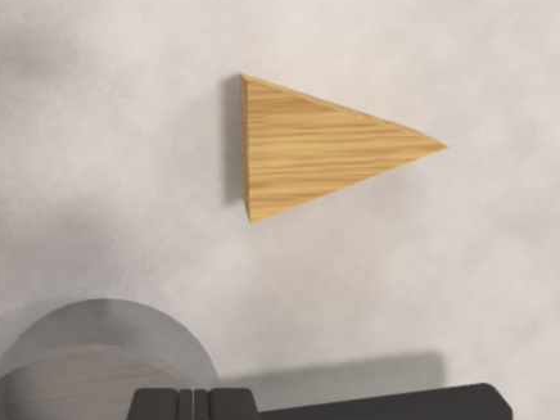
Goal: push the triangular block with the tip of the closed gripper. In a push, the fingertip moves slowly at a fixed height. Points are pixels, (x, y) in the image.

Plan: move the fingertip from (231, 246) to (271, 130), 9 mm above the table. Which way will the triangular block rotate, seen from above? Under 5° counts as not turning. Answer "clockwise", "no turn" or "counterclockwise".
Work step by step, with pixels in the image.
In the image, it goes mostly up.
The center of mass is at (306, 142). Projected to the push's height, it's at (302, 137).
The push's line passes left of the center of mass.
Pushing up, left of the center of mass, turns it clockwise.
Answer: clockwise
